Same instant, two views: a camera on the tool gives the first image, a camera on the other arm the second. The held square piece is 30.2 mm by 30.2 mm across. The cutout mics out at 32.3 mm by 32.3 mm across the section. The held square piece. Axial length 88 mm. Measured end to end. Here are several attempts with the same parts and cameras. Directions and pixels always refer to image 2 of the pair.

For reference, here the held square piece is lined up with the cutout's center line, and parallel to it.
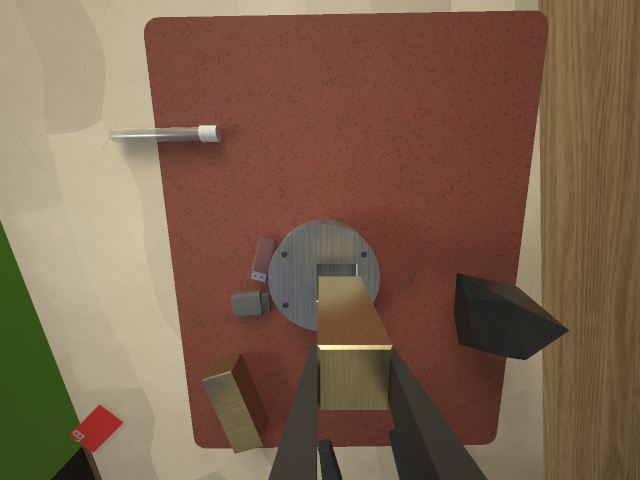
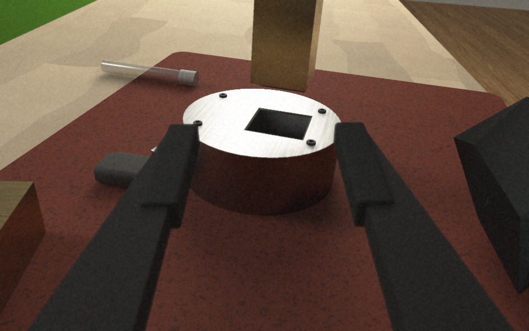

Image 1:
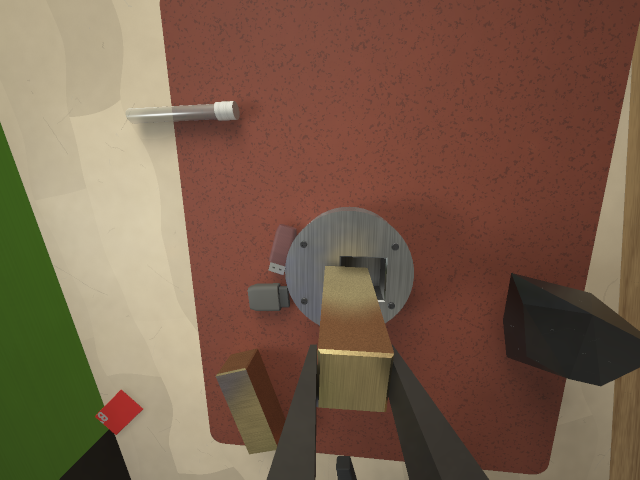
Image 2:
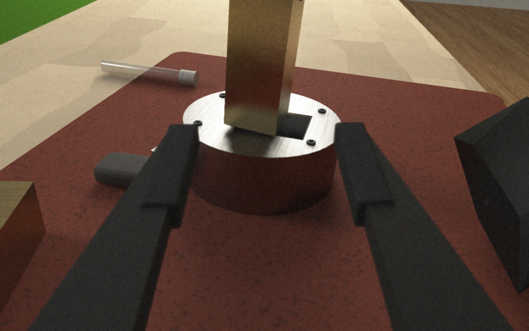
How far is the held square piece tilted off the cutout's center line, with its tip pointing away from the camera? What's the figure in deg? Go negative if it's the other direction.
+6

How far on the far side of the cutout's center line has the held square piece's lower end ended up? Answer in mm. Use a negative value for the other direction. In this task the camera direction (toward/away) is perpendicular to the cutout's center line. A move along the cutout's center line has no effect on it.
-2

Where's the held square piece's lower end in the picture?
(256,118)
